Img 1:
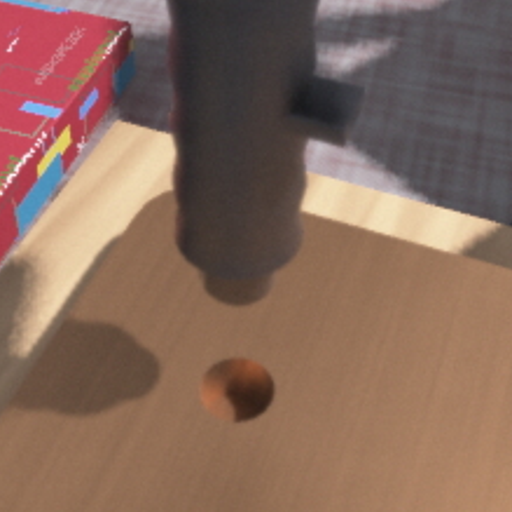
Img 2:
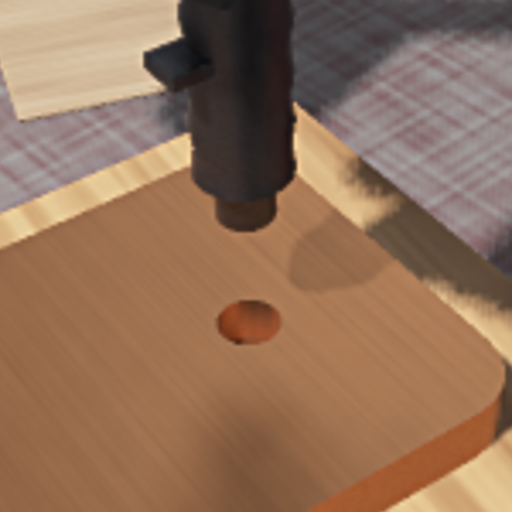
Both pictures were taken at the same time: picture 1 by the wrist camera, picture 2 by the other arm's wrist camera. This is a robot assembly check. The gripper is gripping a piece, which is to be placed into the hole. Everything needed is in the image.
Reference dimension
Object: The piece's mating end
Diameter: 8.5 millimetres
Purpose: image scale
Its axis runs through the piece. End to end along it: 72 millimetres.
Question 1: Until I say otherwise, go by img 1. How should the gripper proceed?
It's lined up and straight, so slide it straight in.
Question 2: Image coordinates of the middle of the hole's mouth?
(237, 389)
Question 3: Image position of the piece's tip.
(238, 277)
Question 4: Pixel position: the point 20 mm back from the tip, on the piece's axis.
(240, 141)
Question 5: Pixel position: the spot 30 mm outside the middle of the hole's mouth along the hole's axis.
(239, 217)
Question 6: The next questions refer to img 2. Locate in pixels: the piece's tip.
(245, 212)
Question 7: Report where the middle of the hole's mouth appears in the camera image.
(249, 322)
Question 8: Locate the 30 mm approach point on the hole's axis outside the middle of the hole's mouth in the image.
(241, 154)
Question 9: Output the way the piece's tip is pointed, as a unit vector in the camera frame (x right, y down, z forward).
[0.03, 0.69, 0.72]
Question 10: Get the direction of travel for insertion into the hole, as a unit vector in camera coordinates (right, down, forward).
[0.03, 0.69, 0.72]
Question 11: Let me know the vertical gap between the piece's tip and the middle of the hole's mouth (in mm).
20.4
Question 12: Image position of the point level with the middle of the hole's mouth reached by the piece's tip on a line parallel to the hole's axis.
(250, 322)
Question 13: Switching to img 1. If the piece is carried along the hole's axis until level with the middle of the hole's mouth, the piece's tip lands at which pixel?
(236, 387)
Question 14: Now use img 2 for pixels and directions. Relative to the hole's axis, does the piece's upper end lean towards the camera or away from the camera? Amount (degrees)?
0°
